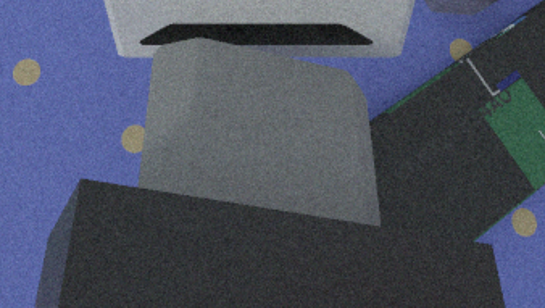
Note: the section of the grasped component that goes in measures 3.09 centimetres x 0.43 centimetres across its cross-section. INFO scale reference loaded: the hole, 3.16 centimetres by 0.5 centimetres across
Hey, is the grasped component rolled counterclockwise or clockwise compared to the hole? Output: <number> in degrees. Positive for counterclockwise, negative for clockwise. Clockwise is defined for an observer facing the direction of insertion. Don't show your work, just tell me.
-22
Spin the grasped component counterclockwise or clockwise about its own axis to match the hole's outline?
counterclockwise
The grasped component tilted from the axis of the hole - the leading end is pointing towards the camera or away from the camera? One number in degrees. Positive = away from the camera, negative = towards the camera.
0
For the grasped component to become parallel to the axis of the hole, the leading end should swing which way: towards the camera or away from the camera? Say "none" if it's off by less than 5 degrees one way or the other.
none
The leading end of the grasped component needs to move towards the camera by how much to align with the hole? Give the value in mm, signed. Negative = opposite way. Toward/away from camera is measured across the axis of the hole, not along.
3
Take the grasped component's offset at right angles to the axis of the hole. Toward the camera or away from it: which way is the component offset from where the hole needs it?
Away
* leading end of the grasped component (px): (270, 62)
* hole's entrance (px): (256, 34)
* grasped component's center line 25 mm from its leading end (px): (272, 260)
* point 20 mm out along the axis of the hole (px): (255, 181)
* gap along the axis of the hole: 3 mm
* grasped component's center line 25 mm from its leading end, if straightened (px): (272, 260)
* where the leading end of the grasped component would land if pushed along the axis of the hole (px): (270, 45)
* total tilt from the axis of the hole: 0 degrees
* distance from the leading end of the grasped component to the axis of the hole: 3 mm
